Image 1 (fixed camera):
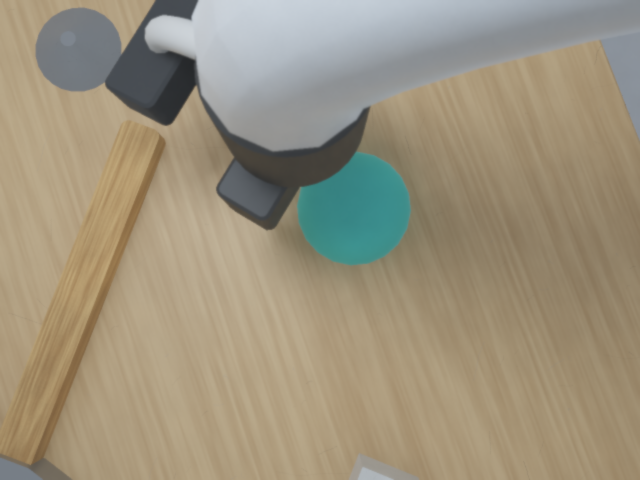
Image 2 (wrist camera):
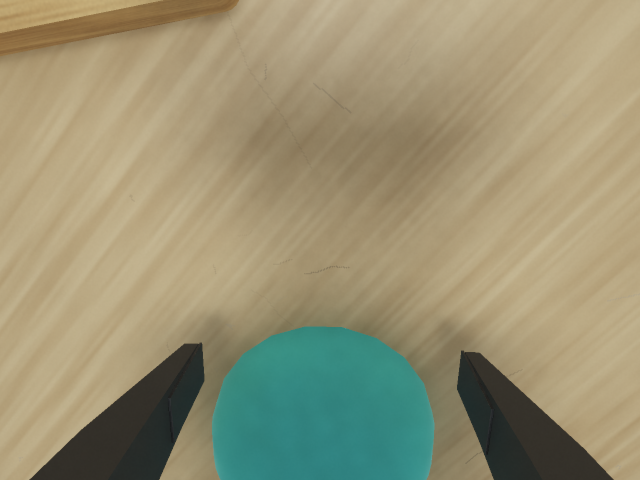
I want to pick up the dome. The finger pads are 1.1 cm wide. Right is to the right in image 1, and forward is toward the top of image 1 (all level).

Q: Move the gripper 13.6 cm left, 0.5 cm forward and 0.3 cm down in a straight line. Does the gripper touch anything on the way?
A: No
